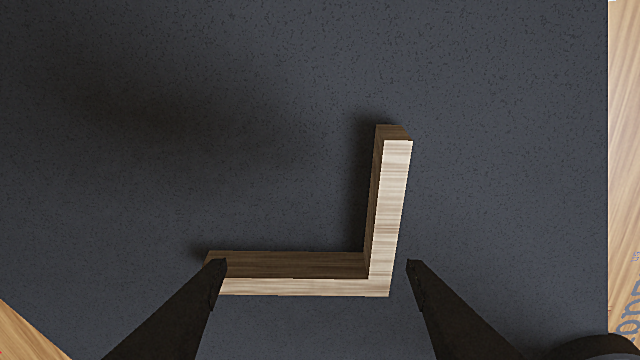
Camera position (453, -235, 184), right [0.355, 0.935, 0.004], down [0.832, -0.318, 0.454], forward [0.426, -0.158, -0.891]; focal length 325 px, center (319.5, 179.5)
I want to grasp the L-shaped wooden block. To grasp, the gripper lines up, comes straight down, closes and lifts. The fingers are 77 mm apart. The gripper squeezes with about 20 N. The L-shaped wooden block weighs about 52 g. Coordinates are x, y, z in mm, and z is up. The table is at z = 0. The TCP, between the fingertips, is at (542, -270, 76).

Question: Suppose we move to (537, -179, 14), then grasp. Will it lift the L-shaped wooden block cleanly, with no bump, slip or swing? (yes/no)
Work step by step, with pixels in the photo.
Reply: Open fingertips: (398, 132) and (538, 133)
Their height above the table: 14 mm
Way in: a finger hits the L-shaped wooden block at (401, 145).
Answer: no
